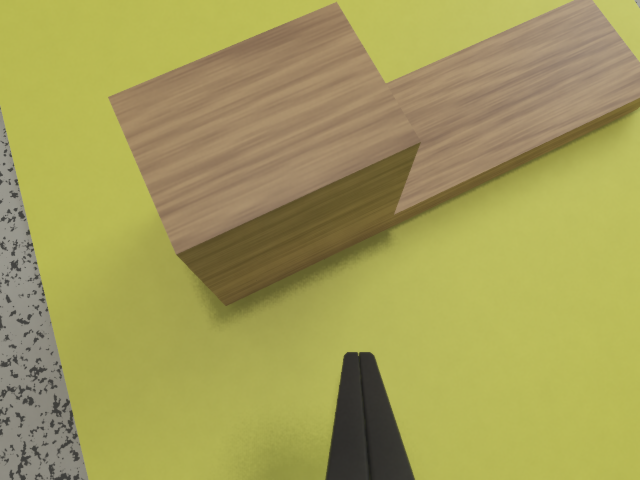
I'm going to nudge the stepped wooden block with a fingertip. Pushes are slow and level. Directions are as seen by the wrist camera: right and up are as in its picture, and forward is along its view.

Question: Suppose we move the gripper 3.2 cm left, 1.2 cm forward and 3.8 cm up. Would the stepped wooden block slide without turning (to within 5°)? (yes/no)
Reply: no

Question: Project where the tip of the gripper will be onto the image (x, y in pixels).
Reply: (248, 222)

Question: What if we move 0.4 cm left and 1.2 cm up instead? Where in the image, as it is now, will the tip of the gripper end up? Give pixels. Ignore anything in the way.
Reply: (344, 316)
